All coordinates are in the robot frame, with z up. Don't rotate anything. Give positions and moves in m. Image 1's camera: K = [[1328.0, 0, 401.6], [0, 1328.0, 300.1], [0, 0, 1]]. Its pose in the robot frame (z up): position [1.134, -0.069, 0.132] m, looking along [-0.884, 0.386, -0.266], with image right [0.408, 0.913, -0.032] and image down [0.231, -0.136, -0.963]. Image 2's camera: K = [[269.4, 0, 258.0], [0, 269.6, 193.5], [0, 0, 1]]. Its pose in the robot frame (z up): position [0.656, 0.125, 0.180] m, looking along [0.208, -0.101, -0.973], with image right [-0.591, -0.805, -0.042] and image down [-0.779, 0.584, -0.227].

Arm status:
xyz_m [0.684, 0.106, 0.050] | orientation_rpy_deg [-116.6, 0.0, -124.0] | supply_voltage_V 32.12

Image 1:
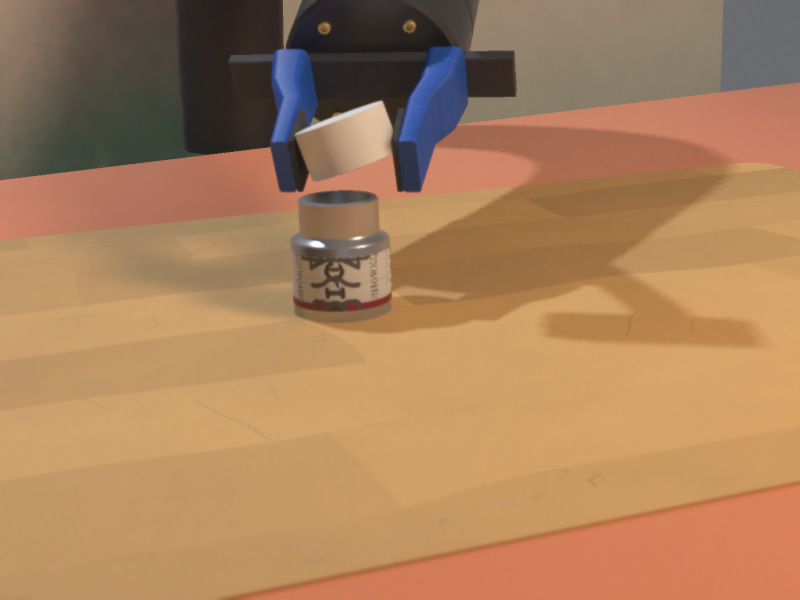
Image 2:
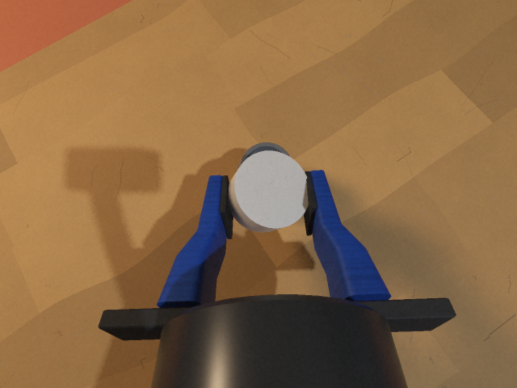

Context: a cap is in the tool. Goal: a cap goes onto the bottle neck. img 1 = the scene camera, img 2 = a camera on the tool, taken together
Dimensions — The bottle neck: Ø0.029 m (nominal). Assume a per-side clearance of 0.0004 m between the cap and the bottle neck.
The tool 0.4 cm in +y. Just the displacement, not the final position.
[0.000, 0.004, 0.000]
